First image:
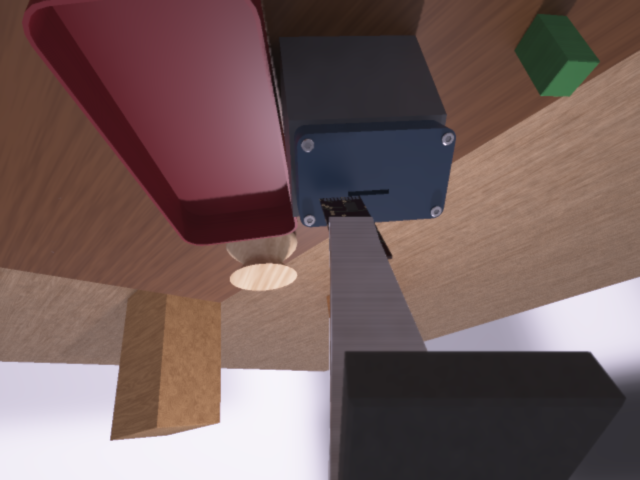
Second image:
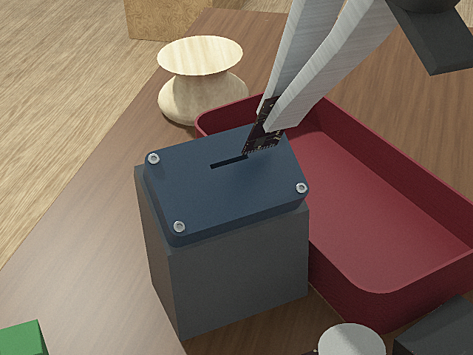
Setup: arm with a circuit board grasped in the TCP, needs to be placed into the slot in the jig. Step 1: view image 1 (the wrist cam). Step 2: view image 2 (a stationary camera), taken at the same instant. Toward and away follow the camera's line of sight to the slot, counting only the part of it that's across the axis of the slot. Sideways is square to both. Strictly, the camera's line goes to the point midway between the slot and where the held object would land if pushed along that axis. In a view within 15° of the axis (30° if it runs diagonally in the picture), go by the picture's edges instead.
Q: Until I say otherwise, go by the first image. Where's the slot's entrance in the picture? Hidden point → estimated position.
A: [368, 192]
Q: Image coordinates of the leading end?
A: [339, 198]
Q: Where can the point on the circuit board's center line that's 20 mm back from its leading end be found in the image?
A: [346, 213]
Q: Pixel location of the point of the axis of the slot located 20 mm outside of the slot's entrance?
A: [378, 207]
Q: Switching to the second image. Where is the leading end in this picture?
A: [258, 149]
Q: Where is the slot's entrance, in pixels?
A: [229, 161]
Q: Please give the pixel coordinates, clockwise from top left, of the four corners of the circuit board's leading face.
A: [240, 153], [275, 143], [276, 145], [241, 155]
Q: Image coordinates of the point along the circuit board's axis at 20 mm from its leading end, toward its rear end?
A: [266, 134]
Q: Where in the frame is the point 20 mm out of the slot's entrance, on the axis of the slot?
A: [234, 146]
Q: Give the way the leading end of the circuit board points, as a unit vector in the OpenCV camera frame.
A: [-0.19, 0.40, 0.90]
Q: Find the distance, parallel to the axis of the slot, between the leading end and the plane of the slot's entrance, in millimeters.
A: 6 mm
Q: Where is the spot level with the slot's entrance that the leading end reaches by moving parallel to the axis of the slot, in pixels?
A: [256, 153]
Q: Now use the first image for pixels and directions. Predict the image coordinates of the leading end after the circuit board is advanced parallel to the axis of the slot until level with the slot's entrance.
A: [337, 194]
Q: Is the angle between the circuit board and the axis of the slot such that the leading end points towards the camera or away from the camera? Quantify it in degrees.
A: Away, 1°
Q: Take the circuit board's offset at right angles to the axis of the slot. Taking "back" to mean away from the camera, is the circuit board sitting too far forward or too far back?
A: too far forward
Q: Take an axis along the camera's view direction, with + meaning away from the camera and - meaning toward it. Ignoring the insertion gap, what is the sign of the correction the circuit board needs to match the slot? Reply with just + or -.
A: +
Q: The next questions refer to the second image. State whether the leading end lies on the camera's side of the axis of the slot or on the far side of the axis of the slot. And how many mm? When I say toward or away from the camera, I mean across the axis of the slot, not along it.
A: Far side, 12 mm
